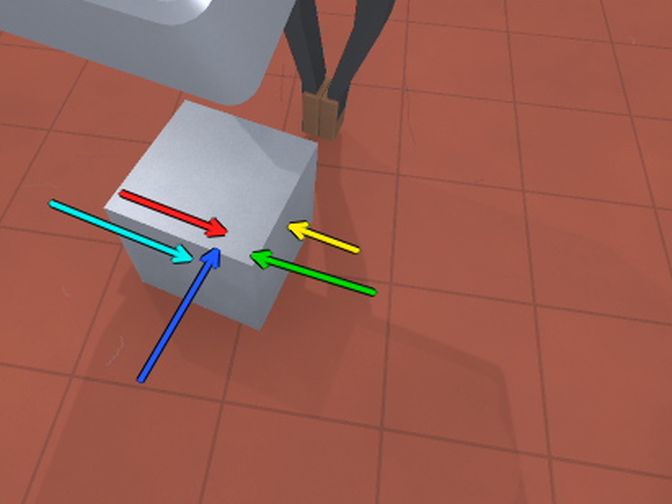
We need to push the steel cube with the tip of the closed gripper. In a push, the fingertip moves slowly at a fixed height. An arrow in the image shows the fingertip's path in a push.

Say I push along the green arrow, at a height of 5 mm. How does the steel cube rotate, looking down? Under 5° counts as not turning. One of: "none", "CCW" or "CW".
none
